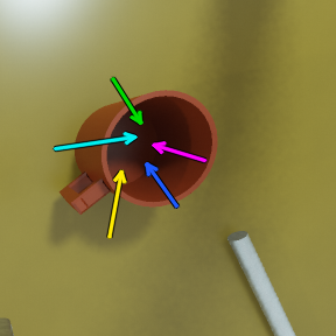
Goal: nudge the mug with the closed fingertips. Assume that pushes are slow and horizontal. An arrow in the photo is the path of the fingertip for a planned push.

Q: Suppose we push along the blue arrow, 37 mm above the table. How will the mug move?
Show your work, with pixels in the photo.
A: The push goes from (176, 206) to (147, 164).
In the photo, it goes mostly up.
The center of mass is at (125, 153).
The push's line passes right of the center of mass.
Pushing up, right of the center of mass, turns it counterclockwise.
Answer: It slides, and turns counterclockwise by about 10° (seen from above).
